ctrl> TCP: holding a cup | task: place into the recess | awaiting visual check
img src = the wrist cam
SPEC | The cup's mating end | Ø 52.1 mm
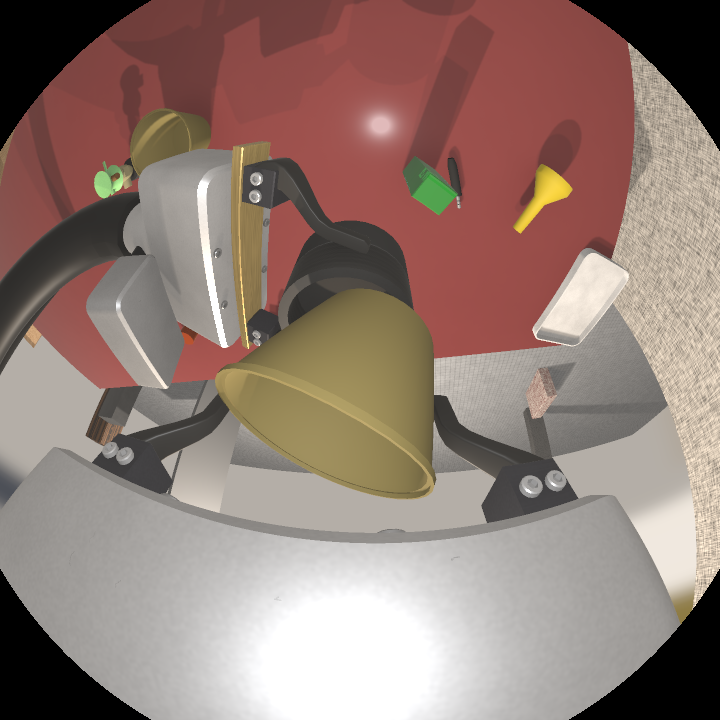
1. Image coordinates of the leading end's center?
(373, 340)
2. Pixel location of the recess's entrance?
(345, 325)
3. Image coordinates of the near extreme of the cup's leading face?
(380, 291)
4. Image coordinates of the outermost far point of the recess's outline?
(345, 360)
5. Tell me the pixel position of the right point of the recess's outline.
(403, 329)
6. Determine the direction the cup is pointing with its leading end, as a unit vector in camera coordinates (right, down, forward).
[0.38, -0.71, 0.60]
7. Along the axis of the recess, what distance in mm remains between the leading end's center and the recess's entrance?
9.7 mm
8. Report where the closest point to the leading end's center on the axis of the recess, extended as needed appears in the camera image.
(343, 341)
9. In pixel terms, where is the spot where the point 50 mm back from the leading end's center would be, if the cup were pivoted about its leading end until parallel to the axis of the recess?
(372, 456)
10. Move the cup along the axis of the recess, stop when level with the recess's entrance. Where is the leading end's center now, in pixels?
(373, 324)
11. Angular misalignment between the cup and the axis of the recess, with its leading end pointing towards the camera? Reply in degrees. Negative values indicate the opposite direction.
-3
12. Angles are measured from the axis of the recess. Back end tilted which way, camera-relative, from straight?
Toward the camera.
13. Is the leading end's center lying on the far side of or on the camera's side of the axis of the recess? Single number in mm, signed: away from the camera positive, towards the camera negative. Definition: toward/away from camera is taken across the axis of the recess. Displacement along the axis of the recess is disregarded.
-1.7
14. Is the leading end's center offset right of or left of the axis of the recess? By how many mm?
right, 12.8 mm
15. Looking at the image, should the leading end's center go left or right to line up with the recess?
left
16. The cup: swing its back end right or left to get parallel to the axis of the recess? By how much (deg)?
right, 20°
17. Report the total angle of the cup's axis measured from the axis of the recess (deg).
21°
